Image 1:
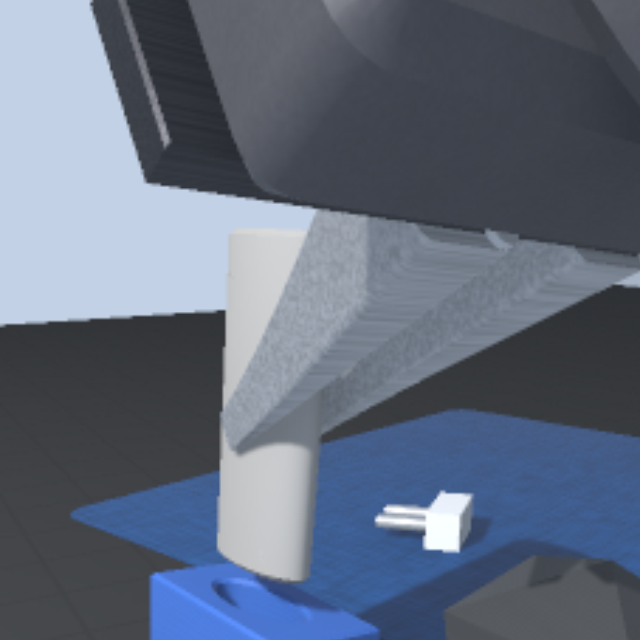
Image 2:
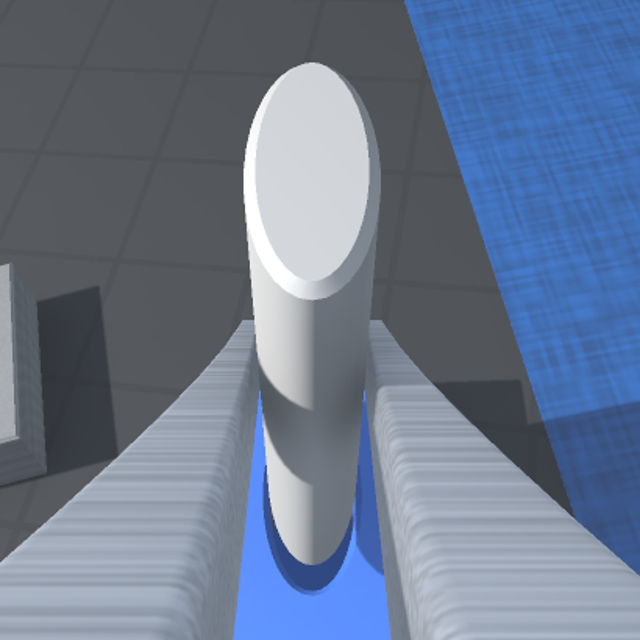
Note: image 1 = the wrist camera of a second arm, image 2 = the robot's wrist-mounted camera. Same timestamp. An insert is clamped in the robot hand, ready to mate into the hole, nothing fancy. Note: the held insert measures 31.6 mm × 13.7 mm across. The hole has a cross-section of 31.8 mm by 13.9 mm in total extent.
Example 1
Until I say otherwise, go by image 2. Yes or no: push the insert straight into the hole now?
Yes. It's lined up and straight, so slide it straight in.
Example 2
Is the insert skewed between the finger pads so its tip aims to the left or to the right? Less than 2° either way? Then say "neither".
neither
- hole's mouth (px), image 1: x=259, y=599
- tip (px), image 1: x=261, y=564
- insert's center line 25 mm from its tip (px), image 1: x=267, y=454
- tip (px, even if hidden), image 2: x=312, y=465
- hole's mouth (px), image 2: x=312, y=488
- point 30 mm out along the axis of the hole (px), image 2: x=312, y=397
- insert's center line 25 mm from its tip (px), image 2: x=312, y=385
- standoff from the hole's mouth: 8.3 mm
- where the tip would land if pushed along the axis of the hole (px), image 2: x=312, y=488
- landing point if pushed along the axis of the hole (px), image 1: x=259, y=599
